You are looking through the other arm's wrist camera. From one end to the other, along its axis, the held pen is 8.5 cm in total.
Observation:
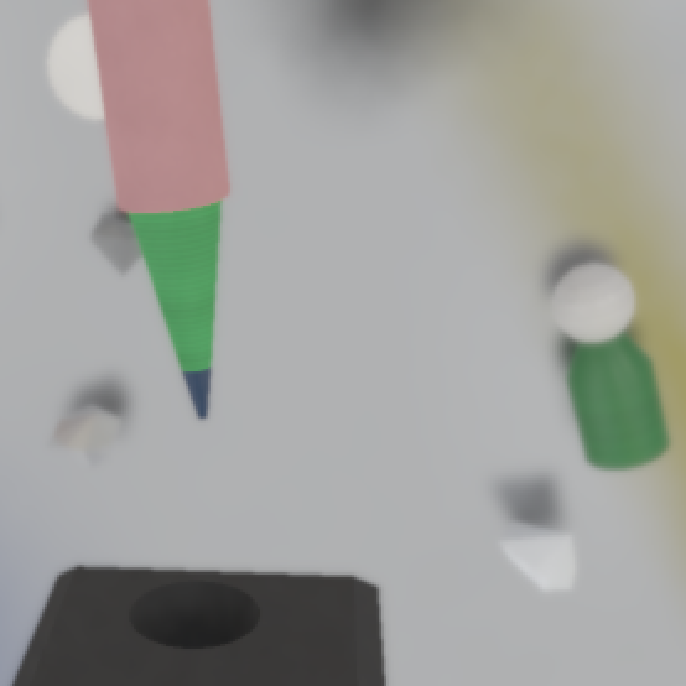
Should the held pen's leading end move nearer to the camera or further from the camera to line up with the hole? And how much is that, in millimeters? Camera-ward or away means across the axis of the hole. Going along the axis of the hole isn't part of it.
4 mm nearer

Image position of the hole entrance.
(194, 613)

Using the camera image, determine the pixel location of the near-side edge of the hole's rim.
(195, 648)

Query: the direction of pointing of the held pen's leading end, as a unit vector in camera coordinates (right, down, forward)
[0.12, 0.92, 0.38]

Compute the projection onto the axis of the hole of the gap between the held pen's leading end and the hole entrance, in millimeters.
13

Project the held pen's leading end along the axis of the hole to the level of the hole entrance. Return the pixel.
(204, 581)

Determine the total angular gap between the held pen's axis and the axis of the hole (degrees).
6
